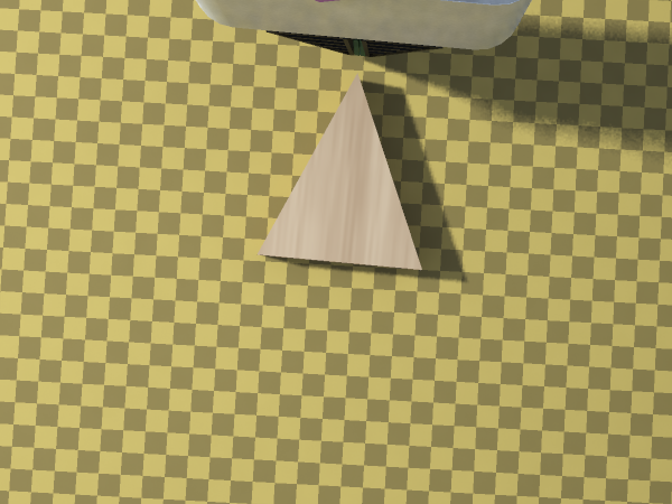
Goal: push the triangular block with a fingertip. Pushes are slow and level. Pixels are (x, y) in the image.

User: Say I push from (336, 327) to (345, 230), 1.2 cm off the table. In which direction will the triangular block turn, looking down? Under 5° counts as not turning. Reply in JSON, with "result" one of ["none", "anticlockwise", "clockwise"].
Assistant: {"result": "none"}
